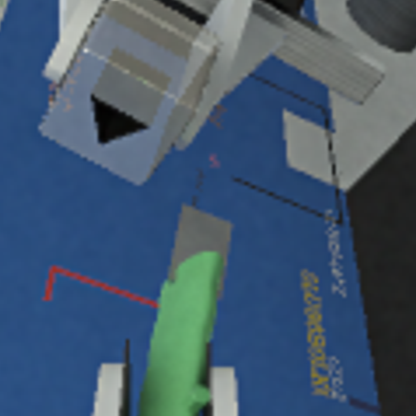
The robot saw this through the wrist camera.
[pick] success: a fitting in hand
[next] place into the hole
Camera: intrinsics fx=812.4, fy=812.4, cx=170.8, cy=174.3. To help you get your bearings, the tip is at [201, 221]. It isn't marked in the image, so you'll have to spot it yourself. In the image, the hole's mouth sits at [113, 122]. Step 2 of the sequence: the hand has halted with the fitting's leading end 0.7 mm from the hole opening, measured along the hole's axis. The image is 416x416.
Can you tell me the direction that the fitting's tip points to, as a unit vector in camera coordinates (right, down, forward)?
[0.16, -0.74, 0.66]
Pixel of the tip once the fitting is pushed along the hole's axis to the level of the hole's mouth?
[202, 219]
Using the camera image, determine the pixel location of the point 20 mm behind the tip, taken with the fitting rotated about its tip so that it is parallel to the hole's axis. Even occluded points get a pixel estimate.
[176, 300]
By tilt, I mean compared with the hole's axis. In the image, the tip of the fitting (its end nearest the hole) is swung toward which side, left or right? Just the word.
left
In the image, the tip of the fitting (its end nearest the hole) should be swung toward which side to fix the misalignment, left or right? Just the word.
right
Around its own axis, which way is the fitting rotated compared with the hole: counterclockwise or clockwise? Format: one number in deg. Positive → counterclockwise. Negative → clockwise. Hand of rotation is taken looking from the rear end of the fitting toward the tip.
2
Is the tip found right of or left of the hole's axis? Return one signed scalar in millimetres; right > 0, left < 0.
23
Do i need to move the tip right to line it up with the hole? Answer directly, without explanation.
no
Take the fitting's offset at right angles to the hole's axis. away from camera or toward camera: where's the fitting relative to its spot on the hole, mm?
away from camera, 17 mm
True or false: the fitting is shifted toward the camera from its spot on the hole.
False
